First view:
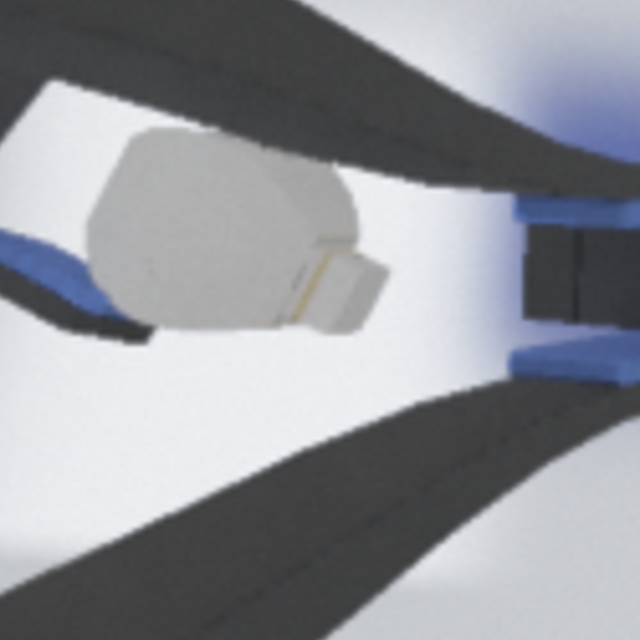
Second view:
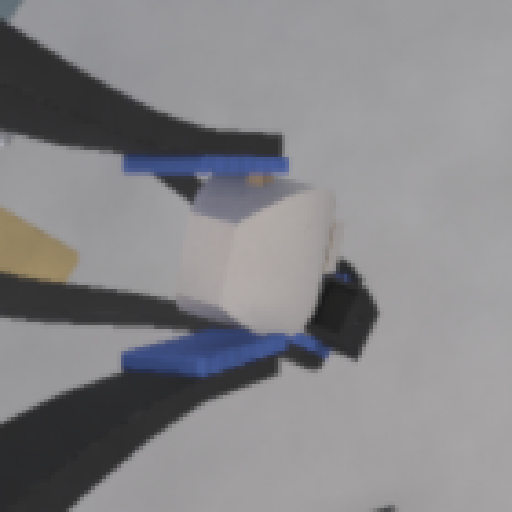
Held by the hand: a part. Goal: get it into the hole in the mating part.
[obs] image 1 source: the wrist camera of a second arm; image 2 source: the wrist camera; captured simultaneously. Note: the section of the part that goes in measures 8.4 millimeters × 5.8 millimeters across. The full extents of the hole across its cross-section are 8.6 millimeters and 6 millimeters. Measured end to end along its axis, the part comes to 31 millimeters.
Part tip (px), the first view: (360, 303)
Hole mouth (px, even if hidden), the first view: (555, 263)
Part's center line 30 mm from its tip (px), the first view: (141, 185)
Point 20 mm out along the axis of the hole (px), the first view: (413, 253)
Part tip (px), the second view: (325, 242)
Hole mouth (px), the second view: (333, 306)
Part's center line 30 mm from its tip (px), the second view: (210, 258)
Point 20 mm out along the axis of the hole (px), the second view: (318, 285)
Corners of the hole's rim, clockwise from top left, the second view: (329, 279), (358, 291), (338, 334), (308, 321)
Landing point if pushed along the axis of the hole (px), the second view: (344, 276)
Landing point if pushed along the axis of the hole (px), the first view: (549, 320)
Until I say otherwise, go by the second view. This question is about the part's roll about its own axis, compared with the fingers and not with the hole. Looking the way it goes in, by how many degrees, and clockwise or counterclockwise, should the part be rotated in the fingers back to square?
It should be rotated 12° counterclockwise back to square.
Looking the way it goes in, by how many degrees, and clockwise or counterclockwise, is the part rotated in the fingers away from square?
It's rotated 12° clockwise away from square.
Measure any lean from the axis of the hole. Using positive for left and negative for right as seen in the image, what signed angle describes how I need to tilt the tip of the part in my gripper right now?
21°
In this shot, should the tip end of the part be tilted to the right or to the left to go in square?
It should be tilted to the left.
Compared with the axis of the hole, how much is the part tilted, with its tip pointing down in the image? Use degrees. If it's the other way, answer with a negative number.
-17
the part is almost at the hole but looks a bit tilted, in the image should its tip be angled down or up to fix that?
its tip should be angled down.
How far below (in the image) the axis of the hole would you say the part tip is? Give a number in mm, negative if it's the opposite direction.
-6
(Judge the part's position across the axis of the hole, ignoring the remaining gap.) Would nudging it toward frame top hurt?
Yes
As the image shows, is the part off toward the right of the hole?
Yes
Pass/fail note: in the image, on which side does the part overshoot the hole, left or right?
Right
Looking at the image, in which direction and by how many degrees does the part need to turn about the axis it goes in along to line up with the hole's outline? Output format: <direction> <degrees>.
clockwise 7
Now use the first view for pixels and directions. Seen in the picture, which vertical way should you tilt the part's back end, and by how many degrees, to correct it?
Down, 22°
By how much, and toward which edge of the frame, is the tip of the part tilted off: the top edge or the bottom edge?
22° toward the bottom edge
